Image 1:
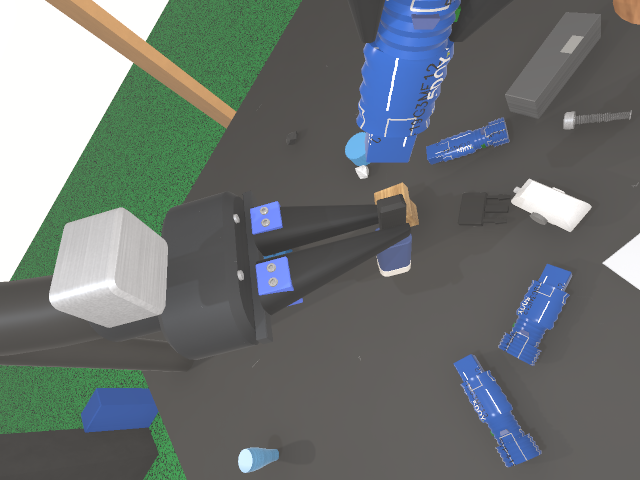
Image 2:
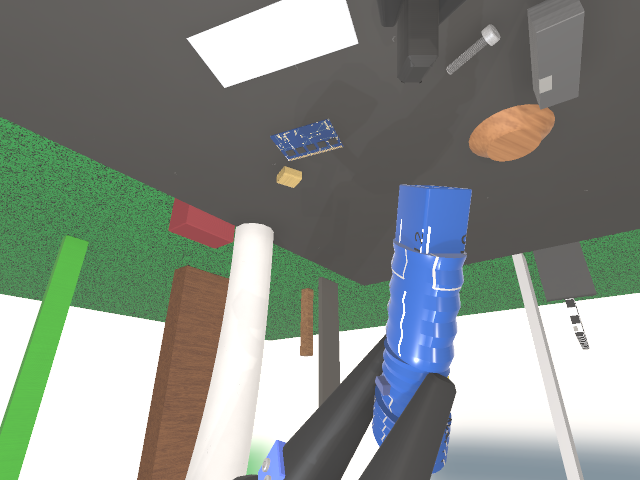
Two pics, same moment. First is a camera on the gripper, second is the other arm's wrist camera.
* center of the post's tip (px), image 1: (391, 200)
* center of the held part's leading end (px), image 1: (386, 151)
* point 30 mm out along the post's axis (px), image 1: (389, 159)
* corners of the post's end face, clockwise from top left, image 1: (378, 199), (400, 193), (404, 202), (381, 208)
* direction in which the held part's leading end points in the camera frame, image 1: [0.01, 0.48, 0.88]
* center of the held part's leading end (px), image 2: (433, 186)
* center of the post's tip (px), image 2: (416, 75)
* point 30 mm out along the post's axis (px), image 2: (416, 186)
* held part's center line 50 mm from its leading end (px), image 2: (415, 355)
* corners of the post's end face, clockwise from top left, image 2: (411, 65), (433, 65), (421, 83), (401, 83)
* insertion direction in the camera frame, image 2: [0.00, -1.00, -0.01]
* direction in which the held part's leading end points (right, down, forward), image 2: [0.04, -0.98, -0.19]
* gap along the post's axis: 3.01 cm
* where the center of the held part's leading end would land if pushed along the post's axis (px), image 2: (433, 75)
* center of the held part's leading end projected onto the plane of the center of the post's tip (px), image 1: (388, 193)
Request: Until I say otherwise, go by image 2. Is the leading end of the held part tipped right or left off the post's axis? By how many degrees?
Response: right, 5°
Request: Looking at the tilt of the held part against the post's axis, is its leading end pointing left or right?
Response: right
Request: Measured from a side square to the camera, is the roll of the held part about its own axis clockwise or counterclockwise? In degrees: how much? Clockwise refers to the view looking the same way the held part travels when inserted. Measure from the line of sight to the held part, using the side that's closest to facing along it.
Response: clockwise, 29°
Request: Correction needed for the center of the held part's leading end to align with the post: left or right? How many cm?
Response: left, 0.45 cm
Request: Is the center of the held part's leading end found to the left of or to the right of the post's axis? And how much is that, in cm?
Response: right, 0.45 cm
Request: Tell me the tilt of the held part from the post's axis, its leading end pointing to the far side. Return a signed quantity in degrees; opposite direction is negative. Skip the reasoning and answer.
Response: -9
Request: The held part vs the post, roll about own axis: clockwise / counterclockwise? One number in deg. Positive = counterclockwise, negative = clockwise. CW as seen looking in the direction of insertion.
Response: -11
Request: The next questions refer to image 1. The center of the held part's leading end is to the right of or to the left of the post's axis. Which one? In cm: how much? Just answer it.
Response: left, 0.12 cm
